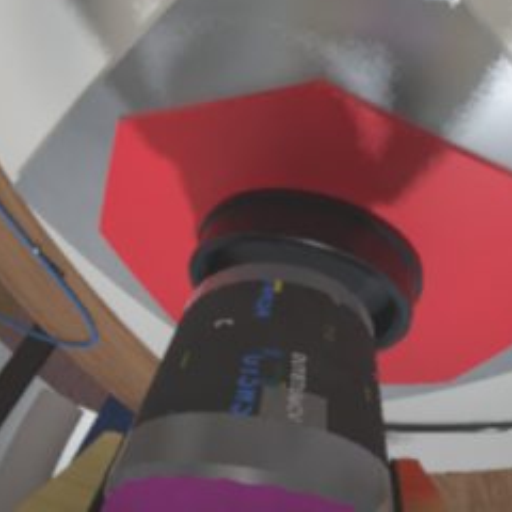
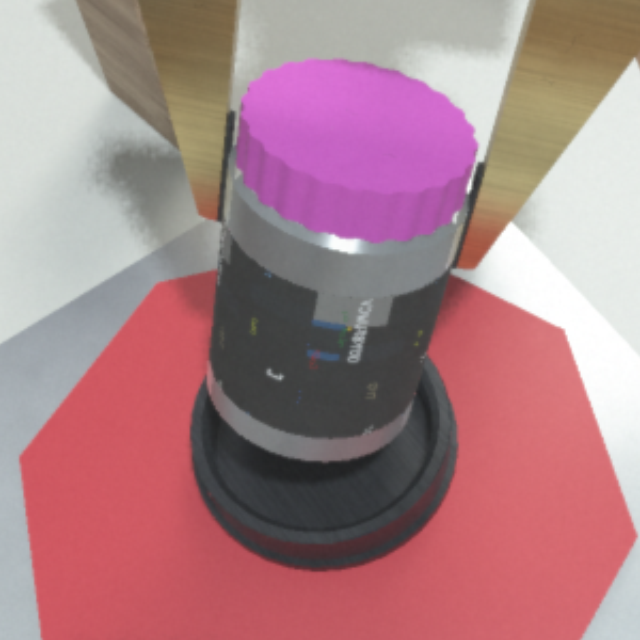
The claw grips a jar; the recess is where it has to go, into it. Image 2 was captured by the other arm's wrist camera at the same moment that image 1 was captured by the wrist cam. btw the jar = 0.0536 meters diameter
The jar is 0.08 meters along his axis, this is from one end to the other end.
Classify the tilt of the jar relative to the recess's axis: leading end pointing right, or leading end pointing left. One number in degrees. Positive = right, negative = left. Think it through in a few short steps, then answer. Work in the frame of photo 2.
Leading end at [310, 390]
50 mm back along its center line: [339, 235]
If it were straight, that would be at [285, 286]
The difference has a component of 64.8 px right
At about 4.43 px/mm, that's 64.8 / 4.43 = 14.6 mm
Its rear end leans asin(14.6 / 50) = 17° that way, so its leading end points left
Final answer: -17
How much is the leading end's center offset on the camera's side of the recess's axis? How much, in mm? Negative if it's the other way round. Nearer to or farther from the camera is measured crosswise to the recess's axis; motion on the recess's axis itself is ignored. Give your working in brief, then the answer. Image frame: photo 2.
Photo 2: leading end at [310, 390], recess at [320, 420]
Photo 1: leading end at [277, 332], recess at [295, 308]
Let g be the gap along the axis, d the offset away from photo 2's camera, and s the offset to the right in photo 2
s ≈ -0.9 mm
In photo 2 it looks 8.2 mm out along the axis: 0.45 g + 0.89 d = 8.2
In photo 1 it looks 8.6 mm out along the axis: 0.87 g - 0.43 d - 0.26 s = 8.6
Solving: g = 11.3 mm, d = 3.5 mm
Final answer: -3.5
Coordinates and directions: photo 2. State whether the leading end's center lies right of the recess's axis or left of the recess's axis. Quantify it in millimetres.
Left, 0.9 mm
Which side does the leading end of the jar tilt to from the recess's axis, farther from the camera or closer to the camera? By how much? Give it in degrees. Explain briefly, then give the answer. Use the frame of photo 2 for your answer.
Leading end at [310, 390]
50 mm back along its center line: [339, 235]
If it were straight, that would be at [285, 286]
The difference has a component of 48.2 px farther from the camera
At about 3.73 px/mm, that's 48.2 / 3.73 = 12.9 mm
Its rear end leans asin(12.9 / 50) = 15° that way, so its leading end points closer to the camera
Final answer: Closer, 15°
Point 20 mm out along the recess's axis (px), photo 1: [277, 362]
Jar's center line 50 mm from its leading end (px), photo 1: [256, 471]
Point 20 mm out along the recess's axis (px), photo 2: [312, 385]
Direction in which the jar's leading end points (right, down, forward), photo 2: [-0.20, 0.66, 0.72]
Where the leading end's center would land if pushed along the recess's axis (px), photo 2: [314, 409]
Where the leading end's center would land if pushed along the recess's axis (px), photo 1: [288, 302]
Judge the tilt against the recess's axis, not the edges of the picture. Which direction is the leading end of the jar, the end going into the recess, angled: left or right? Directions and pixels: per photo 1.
left
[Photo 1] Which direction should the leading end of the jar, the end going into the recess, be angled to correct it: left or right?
right
